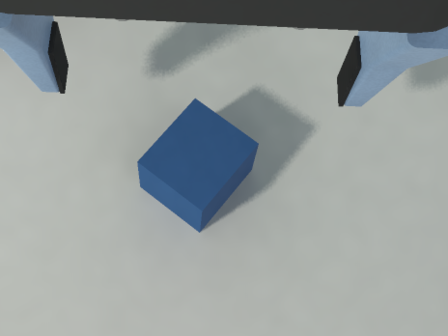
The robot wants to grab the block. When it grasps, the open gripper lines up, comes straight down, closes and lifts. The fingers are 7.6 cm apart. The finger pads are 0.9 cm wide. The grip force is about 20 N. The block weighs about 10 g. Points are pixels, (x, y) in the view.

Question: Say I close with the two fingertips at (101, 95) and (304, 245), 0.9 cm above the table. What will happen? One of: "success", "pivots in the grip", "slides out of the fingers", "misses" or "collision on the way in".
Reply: success
